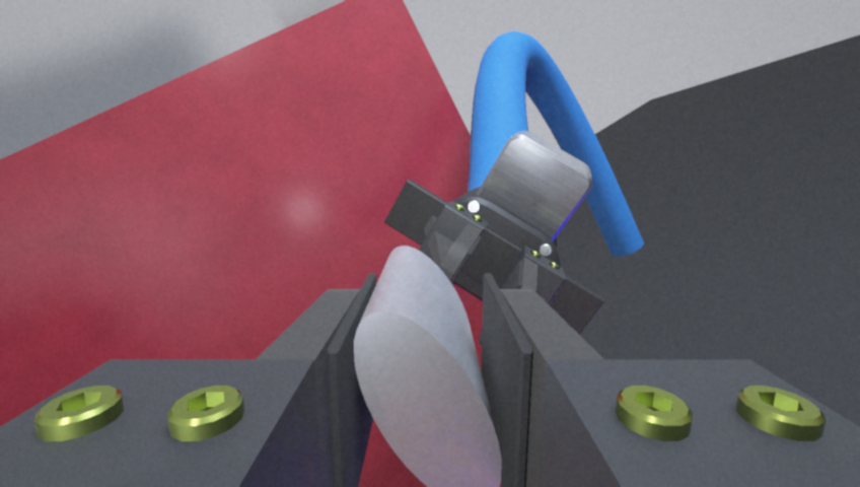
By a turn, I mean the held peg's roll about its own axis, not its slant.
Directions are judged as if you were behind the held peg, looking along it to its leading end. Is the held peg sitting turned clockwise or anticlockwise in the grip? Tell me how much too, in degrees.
Anticlockwise, 29°
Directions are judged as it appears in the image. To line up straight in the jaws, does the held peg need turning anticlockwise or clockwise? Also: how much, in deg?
Clockwise, 29°
